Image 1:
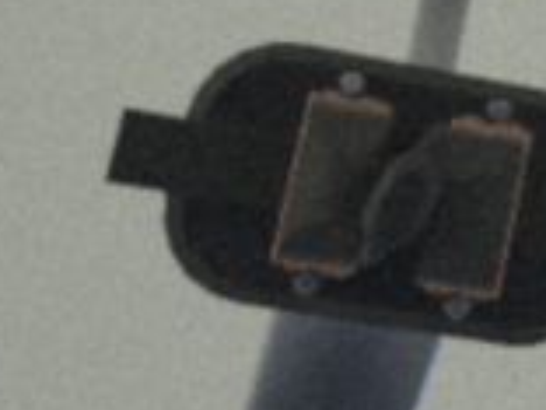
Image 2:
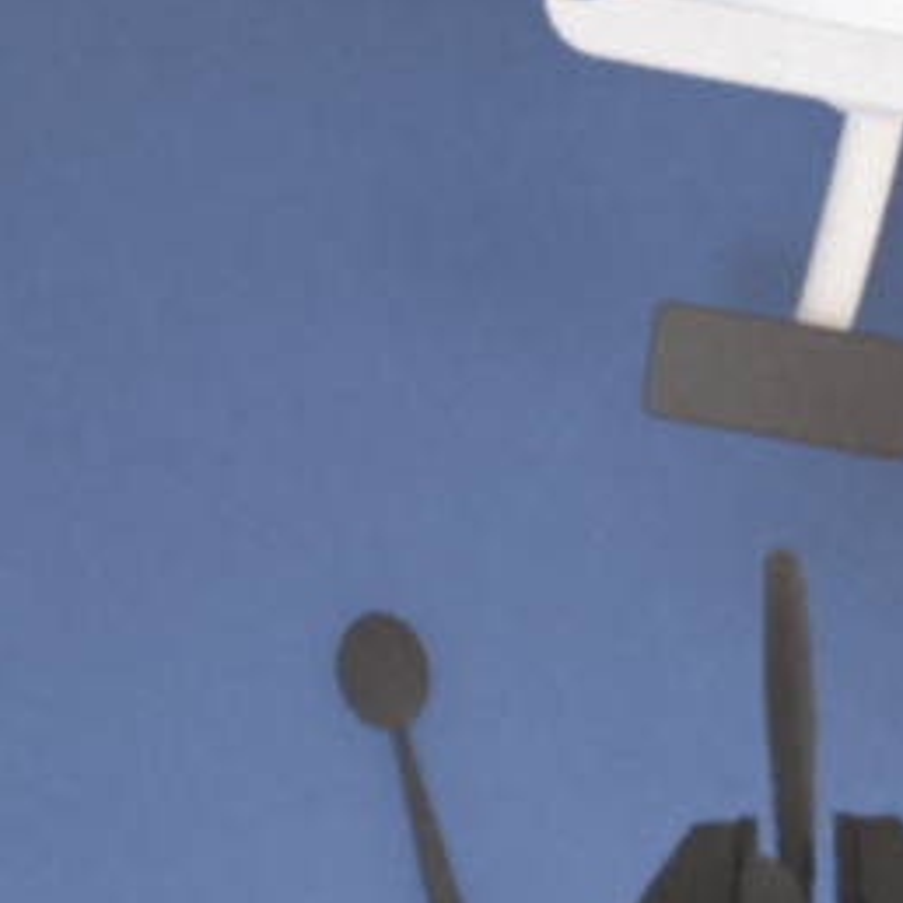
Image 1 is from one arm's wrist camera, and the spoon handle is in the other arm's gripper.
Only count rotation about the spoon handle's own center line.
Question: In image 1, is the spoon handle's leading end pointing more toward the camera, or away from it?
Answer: toward

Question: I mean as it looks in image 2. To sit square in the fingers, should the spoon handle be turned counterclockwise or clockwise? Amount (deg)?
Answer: 17° clockwise

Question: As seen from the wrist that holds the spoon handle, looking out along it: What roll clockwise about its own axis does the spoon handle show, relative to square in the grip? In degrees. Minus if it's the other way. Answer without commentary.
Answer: -17

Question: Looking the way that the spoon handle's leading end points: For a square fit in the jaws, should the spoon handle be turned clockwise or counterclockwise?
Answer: clockwise
